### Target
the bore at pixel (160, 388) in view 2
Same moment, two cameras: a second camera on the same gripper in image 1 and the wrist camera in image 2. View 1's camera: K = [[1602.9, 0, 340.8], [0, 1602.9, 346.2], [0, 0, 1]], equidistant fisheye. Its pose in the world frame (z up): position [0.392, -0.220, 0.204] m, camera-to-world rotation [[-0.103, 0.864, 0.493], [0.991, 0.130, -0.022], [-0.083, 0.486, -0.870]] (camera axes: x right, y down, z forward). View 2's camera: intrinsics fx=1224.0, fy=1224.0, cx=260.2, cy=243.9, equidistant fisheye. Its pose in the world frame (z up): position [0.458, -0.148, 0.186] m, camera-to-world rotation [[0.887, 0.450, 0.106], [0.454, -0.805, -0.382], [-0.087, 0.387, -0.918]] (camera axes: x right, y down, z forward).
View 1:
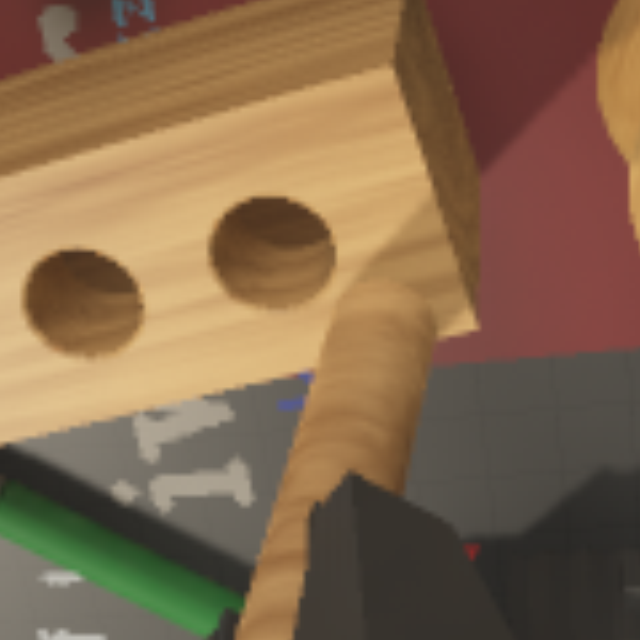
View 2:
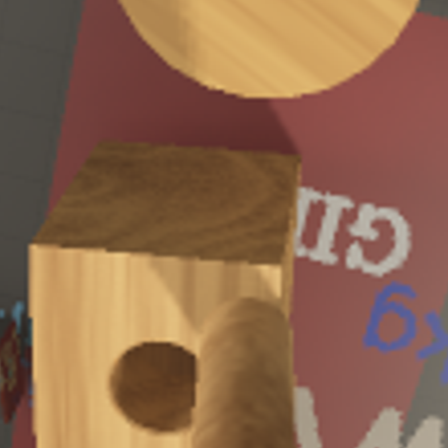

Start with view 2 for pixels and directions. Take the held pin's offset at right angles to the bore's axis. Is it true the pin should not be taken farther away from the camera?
No
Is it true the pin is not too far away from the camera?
Yes
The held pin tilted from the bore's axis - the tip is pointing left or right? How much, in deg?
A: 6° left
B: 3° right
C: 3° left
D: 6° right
A
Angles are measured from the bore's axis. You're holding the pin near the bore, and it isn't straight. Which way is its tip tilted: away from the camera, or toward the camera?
toward
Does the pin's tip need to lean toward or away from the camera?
It needs to lean away from the camera.
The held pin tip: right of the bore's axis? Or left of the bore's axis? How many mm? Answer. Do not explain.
Right, 9 mm
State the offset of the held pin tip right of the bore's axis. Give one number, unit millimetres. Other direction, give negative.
+9
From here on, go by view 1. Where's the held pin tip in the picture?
[383, 324]
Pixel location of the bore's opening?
[272, 255]
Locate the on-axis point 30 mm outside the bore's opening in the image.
[235, 392]
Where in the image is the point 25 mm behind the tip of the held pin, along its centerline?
[348, 466]
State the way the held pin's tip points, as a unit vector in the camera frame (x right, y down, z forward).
[0.16, -0.58, 0.80]
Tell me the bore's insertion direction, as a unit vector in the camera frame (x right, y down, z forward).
[0.08, -0.49, 0.87]
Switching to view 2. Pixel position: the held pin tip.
[246, 336]
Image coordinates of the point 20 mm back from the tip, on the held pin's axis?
[244, 432]
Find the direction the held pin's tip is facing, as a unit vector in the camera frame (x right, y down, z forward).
[0.01, -0.49, 0.87]
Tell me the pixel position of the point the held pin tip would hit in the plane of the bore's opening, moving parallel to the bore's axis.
[247, 333]
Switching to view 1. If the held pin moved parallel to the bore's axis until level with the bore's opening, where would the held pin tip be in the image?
[384, 320]
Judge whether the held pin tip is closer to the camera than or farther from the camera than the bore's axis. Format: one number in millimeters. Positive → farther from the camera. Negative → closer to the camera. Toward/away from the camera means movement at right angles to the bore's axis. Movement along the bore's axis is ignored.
+5
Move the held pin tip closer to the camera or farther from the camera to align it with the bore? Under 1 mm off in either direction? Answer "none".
Closer
